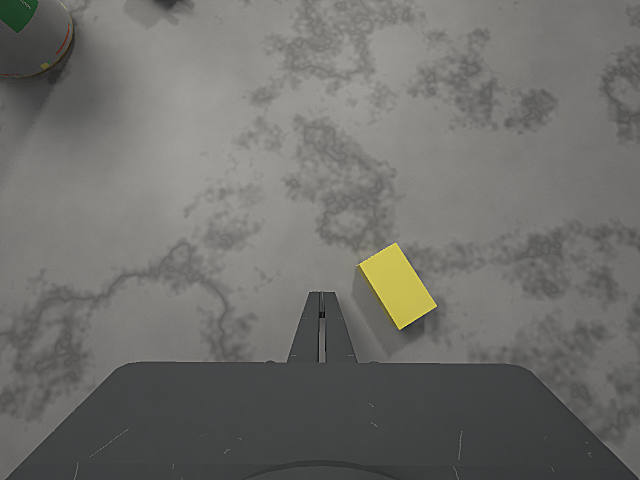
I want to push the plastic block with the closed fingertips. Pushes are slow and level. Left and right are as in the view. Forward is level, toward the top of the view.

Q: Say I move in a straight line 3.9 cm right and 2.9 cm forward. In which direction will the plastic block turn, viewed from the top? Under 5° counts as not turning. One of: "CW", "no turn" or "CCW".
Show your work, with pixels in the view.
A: The push goes from (322, 294) to (381, 249).
In the view, it goes mostly right.
The center of mass is at (393, 284).
The push's line passes above the center of mass.
Pushing right, above the center of mass, turns it clockwise.
Answer: CW

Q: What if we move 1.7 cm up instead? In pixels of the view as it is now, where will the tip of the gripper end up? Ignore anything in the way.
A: (322, 295)

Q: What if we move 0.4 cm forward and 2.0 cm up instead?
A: (322, 289)

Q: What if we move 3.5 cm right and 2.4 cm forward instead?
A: (376, 256)

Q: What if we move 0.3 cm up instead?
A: (322, 294)
